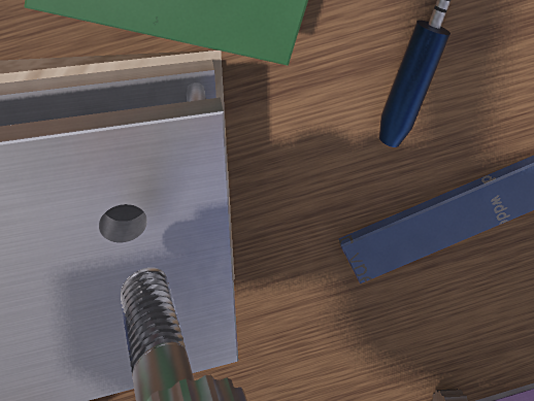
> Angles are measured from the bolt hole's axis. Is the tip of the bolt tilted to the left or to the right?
The tip is tilted to the left.

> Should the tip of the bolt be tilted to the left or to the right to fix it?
The tip should be tilted to the right.

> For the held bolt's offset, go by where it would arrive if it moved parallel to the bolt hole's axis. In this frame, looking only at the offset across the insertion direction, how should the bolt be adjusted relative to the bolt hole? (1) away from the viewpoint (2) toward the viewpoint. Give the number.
2

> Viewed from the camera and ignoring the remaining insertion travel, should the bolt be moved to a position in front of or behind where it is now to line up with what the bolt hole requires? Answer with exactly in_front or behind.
in_front

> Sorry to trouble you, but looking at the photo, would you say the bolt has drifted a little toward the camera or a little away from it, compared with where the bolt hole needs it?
away

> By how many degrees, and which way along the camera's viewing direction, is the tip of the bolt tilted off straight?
3° away from the camera

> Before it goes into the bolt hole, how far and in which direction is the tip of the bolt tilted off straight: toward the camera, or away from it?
3° away from the camera

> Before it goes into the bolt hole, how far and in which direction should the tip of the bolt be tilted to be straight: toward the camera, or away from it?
3° toward the camera

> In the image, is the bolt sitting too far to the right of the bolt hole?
Yes
